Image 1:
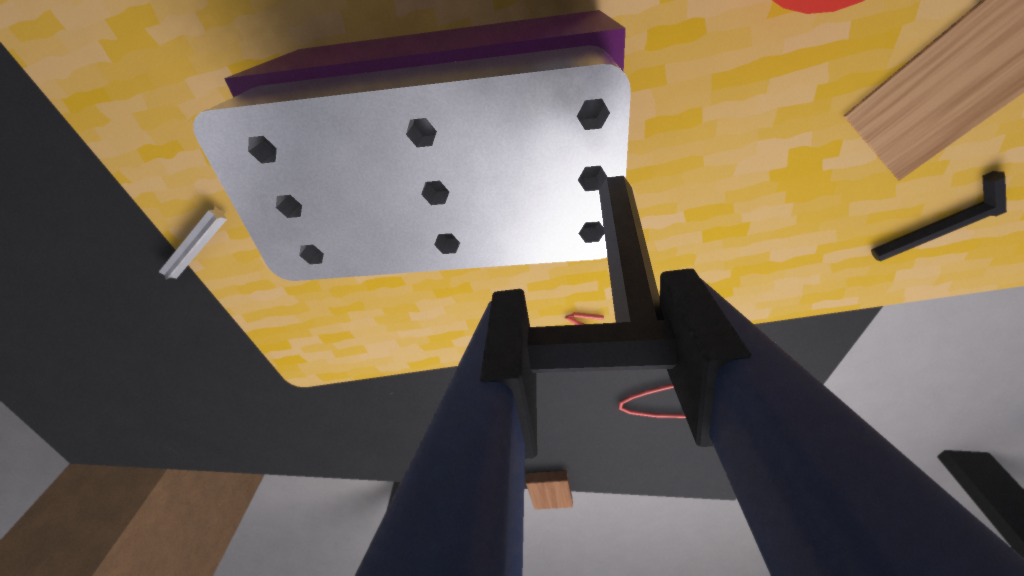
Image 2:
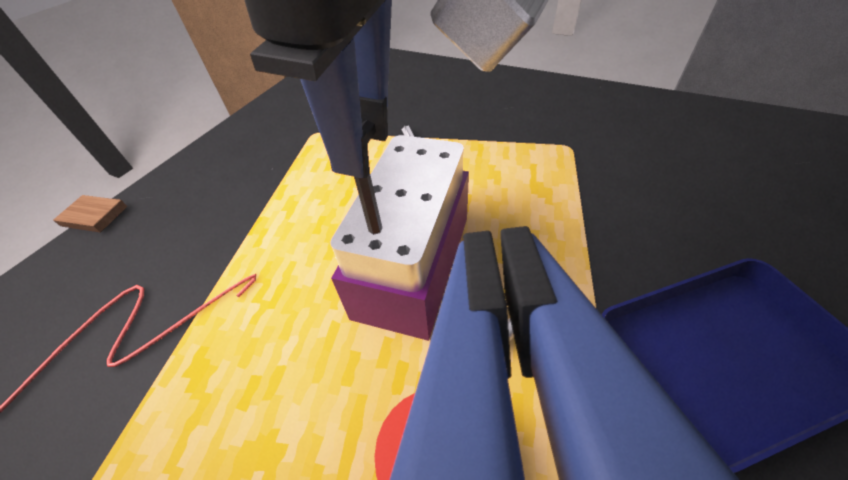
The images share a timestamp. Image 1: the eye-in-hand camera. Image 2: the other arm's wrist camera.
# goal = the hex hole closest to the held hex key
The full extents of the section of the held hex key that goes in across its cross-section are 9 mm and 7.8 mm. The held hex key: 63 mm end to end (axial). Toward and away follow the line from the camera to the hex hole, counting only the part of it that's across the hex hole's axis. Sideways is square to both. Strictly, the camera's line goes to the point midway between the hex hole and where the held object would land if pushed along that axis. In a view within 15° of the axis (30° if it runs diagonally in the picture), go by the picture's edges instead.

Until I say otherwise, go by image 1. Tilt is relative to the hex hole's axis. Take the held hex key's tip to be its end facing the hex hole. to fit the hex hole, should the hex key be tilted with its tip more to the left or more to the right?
left
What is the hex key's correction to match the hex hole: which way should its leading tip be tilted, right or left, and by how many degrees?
Left, 5 degrees
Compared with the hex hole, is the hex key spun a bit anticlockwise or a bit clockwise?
anticlockwise
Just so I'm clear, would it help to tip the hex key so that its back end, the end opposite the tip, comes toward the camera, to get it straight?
Yes
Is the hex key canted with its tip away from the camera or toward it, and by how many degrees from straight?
Tip toward the camera, 2°
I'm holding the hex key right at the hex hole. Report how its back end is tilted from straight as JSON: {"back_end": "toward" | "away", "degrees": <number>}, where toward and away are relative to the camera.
{"back_end": "away", "degrees": 2}
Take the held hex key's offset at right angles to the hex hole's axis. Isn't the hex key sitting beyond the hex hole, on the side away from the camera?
No
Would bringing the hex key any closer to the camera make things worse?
Yes
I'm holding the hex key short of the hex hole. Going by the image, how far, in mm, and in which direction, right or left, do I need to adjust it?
5 mm, left
